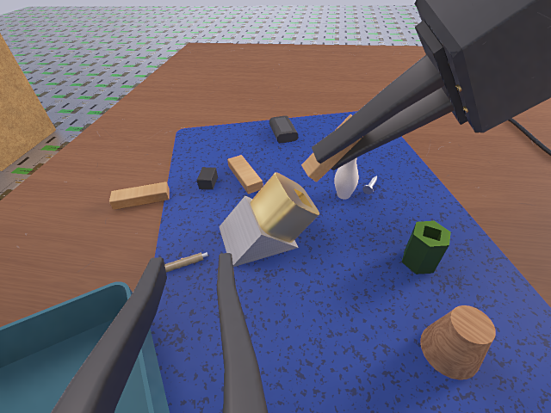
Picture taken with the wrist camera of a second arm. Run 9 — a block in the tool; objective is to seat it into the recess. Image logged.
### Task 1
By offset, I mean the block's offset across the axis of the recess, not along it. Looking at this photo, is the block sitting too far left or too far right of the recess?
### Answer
It's sitting too far left.
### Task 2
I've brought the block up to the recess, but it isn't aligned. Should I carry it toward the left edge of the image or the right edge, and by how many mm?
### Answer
The right edge, 11.2 mm
